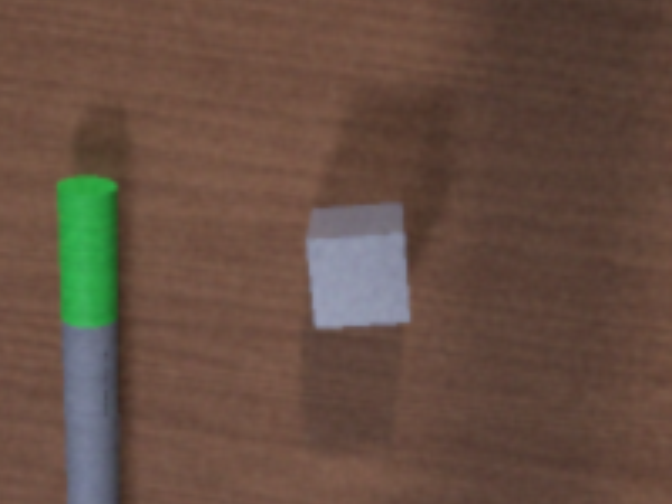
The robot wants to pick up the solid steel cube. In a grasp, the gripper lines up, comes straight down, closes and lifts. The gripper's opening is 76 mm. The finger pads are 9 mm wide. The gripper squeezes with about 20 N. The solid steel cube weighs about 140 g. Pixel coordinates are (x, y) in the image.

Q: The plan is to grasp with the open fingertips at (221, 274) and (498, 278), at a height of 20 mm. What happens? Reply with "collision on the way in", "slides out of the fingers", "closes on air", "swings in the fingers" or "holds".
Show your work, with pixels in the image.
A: Way in: clear.
The fingers overlap it by 6 mm from their tips.
Width at the pads: 26 mm
Once gripped, the pads press on it about 5° from head-on.
Weight: about 140 g
Center of mass: (359, 264), 1 mm horizontally from the middle of where it's gripped
The pads can hold that.
Answer: holds
